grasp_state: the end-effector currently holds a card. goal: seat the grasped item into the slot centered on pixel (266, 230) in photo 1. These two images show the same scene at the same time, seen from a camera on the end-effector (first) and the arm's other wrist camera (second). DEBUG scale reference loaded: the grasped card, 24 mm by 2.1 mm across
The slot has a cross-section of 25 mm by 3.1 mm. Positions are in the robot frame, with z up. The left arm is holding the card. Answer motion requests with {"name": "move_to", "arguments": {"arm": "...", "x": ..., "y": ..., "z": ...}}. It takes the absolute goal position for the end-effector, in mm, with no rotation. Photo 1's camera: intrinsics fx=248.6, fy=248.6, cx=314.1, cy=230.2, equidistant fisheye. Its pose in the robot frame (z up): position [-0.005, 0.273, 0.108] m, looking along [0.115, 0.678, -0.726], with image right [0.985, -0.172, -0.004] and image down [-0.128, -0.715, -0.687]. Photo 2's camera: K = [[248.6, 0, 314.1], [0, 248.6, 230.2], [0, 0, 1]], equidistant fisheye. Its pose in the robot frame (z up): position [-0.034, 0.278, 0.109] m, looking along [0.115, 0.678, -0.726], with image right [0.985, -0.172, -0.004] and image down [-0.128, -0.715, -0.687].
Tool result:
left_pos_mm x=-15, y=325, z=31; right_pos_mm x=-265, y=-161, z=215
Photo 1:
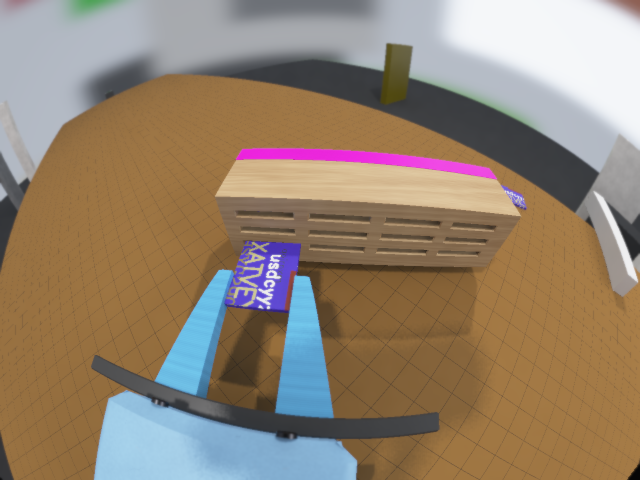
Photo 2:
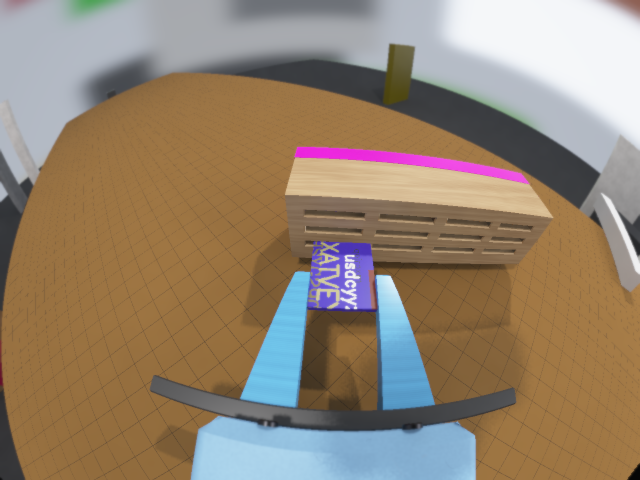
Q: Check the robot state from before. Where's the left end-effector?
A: x=-15, y=325, z=31
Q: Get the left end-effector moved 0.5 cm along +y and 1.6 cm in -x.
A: {"name": "move_to", "arguments": {"arm": "left", "x": -31, "y": 330, "z": 31}}
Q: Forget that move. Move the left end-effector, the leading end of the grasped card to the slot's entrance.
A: {"name": "move_to", "arguments": {"arm": "left", "x": -17, "y": 332, "z": 32}}
